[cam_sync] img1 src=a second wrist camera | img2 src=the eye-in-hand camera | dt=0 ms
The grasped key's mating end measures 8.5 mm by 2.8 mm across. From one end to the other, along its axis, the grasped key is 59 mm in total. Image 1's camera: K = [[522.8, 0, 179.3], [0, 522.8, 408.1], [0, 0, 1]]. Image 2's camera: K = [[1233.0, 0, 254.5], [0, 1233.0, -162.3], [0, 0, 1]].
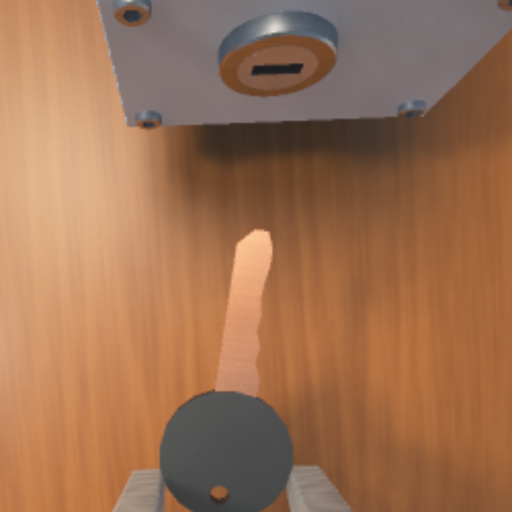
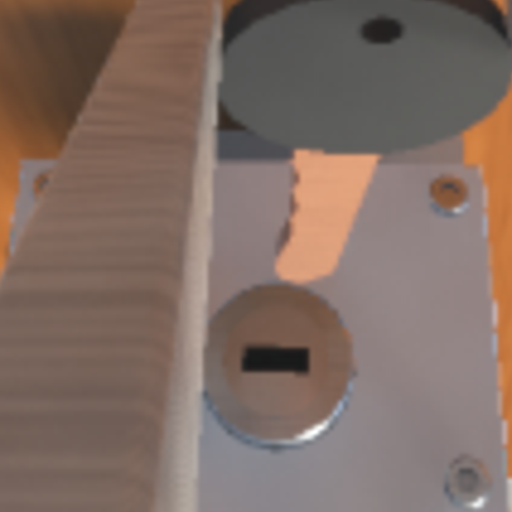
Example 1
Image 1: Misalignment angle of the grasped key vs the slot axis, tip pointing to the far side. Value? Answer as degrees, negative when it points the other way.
-3
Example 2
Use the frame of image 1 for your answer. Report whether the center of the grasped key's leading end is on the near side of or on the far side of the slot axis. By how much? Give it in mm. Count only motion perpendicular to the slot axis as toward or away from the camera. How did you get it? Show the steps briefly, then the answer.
Image 1: tip at (261, 231), slot at (276, 69)
Image 2: tip at (293, 270), slot at (276, 359)
Let g be the gap along the axis, d the offset away from image 1's camera, and s the offset to the right in image 1
s ≈ -3.4 mm
In image 1 it looks 26.0 mm out along the axis: 0.9 g + 0.45 d + 0.01 s = 26.0
In image 2 it looks 9.5 mm out along the axis: 0.28 g + 0.96 d = 9.5
Solving: g = 28.1 mm, d = 1.7 mm
Final answer: Far side, 1.7 mm
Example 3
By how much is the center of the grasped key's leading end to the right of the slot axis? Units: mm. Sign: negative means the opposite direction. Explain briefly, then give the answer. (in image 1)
Tip at (261, 231), slot at (276, 69)
Gap along the axis ≈ 28.2 mm
Pushed straight in, it lands at (258, 76)
Its miss has a component of 19.0 px left
Scale that way ≈ 5.54 px/mm
Offset = 19.0 / 5.54 = 3.4 mm
Final answer: -3.4
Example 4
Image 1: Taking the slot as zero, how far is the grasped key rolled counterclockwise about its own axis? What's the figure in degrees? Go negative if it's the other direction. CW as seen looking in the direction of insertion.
2
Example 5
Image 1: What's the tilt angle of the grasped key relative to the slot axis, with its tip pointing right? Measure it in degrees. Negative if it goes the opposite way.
11
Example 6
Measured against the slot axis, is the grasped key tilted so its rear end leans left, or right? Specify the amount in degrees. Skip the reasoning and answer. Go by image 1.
Left, 11°
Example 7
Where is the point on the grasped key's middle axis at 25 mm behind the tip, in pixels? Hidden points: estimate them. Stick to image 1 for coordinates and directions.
(240, 360)
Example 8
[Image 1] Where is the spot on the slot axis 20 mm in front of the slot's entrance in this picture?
(278, 183)
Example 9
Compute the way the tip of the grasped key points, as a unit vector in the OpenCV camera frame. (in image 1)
[0.14, -0.97, -0.18]
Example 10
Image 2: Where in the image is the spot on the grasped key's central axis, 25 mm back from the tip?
(327, 168)
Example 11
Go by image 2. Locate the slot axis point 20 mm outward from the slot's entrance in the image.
(269, 311)
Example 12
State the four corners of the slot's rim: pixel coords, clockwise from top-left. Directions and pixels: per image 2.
(243, 345), (309, 347), (309, 373), (242, 371)
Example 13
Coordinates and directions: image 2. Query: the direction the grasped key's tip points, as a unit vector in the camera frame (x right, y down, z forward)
[-0.12, 0.68, 0.72]
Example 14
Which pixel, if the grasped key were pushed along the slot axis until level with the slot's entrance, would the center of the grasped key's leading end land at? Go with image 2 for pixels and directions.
(299, 343)
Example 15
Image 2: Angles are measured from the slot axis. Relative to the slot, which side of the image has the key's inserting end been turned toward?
Left
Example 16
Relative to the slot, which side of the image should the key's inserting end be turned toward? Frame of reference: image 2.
Right
